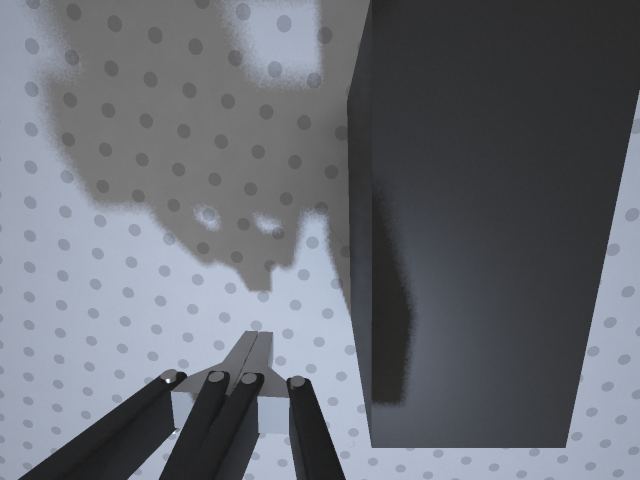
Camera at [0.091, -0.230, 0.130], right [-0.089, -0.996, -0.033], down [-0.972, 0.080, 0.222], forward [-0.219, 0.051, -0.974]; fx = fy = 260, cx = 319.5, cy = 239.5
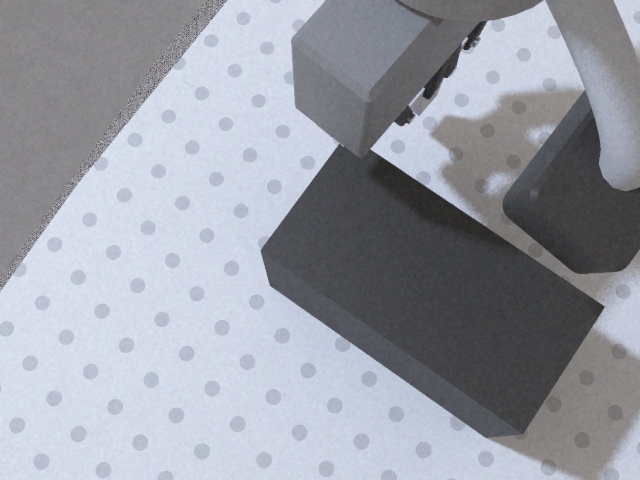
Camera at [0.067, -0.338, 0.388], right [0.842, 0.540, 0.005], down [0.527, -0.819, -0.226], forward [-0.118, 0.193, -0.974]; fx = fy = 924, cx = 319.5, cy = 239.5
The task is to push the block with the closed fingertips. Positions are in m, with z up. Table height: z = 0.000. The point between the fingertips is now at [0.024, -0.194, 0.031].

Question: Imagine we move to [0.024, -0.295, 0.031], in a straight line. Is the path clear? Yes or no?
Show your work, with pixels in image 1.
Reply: Path of the gripper's tip: [259, 345] to [499, 330]
Height above the table: 0.031 m to 0.031 m
After 0.015 m, a finger hits the block at [373, 411].
Answer: No

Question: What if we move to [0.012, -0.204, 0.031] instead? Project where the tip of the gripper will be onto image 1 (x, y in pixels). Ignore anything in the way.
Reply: [285, 368]
